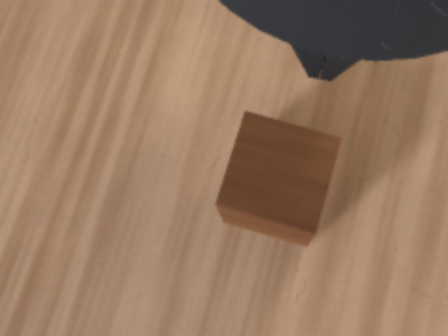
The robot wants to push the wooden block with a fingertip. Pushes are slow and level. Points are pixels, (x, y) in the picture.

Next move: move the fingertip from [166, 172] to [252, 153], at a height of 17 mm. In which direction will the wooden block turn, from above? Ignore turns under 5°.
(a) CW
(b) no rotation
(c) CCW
a

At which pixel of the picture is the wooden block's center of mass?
[278, 183]

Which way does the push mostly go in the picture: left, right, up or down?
right
